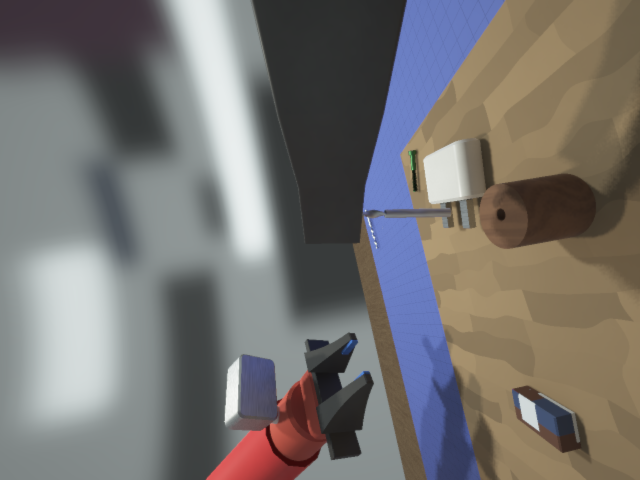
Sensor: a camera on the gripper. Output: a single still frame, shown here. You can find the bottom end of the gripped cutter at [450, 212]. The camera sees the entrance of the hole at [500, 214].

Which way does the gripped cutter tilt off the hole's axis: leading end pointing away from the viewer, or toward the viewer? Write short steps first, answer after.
If it were straight, the gripped cutter would be seen about 60° from end-on
It's seen about 68° from end-on
Its rear end leans 68 - 60 = 8° away from the viewer, so its leading end points toward the viewer
So: Toward

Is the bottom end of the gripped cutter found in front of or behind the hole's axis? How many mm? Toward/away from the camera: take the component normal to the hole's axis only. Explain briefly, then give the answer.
Leading end at [450, 212], hole at [500, 214]
Gap along the axis ≈ 16.0 mm
Pushed straight in, it lands at [486, 206]
Its miss has a component of 12.1 px away from the viewer
Scale that way ≈ 1.73 px/mm
Offset = 12.1 / 1.73 = 7.0 mm
So: Behind, 7.0 mm

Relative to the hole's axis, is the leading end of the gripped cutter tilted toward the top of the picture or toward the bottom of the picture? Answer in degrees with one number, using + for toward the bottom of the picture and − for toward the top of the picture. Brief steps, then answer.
Leading end at [450, 212]
30 mm back along its center line: [376, 213]
If it were straight, that would be at [379, 224]
The difference has a component of 11.3 px toward the top of the picture
At about 2.46 px/mm, that's 11.3 / 2.46 = 4.6 mm
Its rear end leans asin(4.6 / 30) = 9° that way, so its leading end points toward the bottom of the picture
So: 9
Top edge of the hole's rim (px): [499, 208]
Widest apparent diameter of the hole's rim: 12 px
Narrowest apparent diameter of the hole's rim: 9 px
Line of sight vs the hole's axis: 53 degrees
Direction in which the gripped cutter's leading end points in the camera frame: [1.00, -0.01, -0.04]
